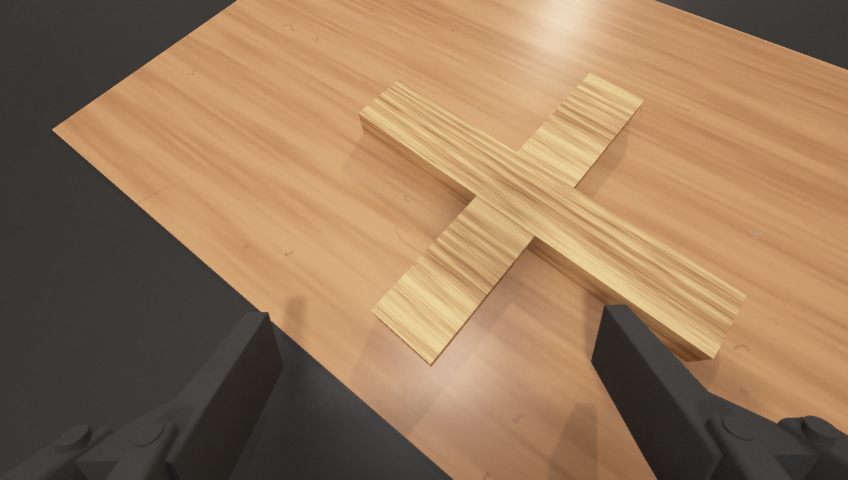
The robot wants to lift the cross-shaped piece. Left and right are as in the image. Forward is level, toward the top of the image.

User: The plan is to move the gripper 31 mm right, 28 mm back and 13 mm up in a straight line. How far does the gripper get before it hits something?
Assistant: All the way
